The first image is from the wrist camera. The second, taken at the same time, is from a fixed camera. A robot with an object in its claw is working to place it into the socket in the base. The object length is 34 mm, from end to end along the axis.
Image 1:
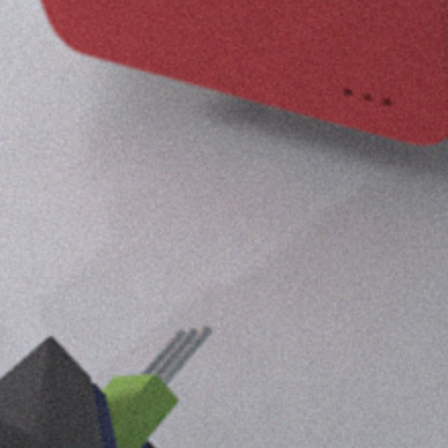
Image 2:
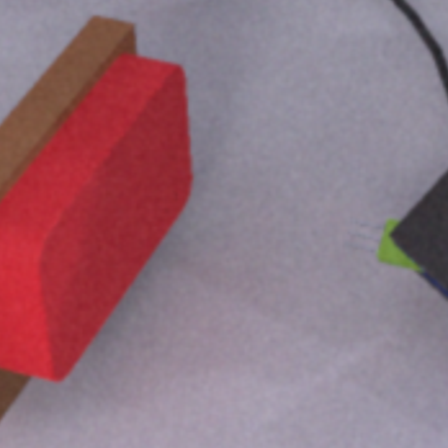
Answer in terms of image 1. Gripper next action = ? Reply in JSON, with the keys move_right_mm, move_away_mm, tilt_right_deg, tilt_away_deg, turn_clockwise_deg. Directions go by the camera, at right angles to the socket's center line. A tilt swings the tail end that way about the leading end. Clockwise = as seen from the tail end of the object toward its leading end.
{"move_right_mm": -2.4, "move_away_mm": 1.9, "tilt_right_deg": 0, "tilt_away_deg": 0, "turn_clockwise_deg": 35}
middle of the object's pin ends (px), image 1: (195, 330)
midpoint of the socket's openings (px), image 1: (367, 98)
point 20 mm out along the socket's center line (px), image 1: (270, 207)
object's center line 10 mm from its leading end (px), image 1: (132, 403)
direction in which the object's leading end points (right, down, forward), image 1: [0.65, -0.63, 0.42]
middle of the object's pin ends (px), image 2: (347, 231)
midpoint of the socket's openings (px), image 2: (172, 202)
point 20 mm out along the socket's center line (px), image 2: (261, 222)
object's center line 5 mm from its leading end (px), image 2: (370, 236)
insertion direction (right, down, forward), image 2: [-0.95, -0.22, 0.23]
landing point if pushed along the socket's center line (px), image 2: (178, 193)
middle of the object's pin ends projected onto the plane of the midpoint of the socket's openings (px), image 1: (390, 103)
